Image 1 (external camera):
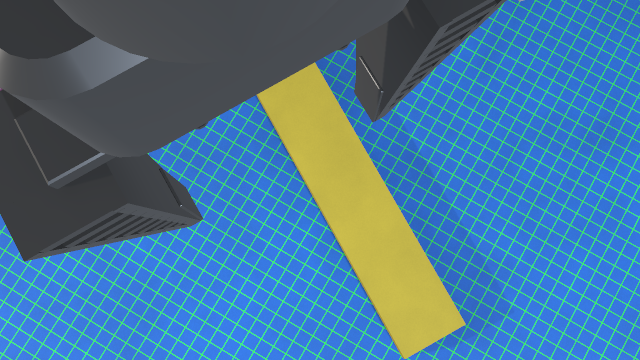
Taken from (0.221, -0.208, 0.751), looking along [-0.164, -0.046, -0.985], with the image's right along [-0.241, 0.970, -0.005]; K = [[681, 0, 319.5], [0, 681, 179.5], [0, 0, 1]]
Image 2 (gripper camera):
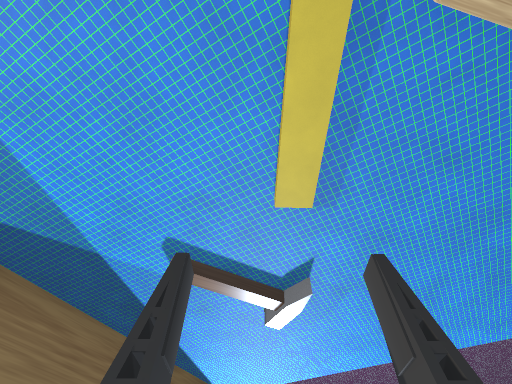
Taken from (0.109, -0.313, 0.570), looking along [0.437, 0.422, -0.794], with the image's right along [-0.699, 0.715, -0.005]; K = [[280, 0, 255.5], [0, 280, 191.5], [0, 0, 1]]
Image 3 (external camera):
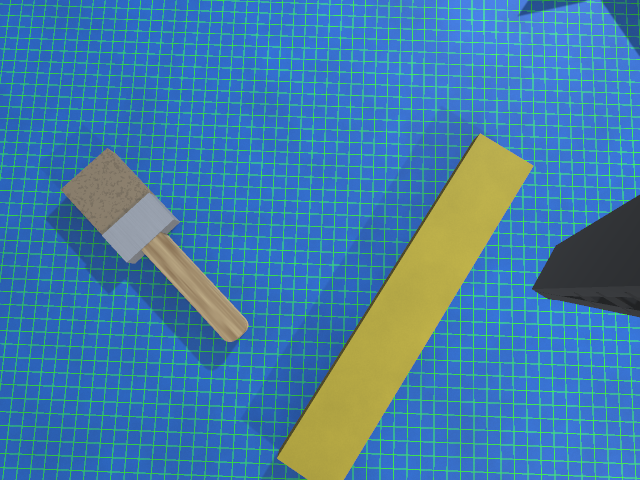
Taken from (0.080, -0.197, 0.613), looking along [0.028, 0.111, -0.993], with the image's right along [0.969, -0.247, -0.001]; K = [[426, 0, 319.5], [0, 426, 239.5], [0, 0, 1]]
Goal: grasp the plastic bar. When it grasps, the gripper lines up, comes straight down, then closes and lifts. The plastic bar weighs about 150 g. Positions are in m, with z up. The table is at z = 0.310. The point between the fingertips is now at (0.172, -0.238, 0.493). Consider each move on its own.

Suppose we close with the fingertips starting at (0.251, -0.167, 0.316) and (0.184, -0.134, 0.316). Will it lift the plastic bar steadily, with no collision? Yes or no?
No

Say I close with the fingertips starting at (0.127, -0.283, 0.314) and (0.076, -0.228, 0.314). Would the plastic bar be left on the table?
No

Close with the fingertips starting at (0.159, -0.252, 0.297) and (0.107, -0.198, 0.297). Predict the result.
A finger hits the table on the way in.

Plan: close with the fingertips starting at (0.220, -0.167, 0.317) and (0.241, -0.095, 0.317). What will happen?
A finger hits the plastic bar on the way in.

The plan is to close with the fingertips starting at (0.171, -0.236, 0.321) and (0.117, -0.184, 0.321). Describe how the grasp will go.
It's held firmly, and lifts cleanly.

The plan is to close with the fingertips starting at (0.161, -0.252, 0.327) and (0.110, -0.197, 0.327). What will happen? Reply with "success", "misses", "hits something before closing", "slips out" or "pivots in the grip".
misses

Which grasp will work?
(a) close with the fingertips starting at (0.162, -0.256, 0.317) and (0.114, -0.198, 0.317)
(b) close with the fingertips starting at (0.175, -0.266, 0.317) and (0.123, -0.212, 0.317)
(a)
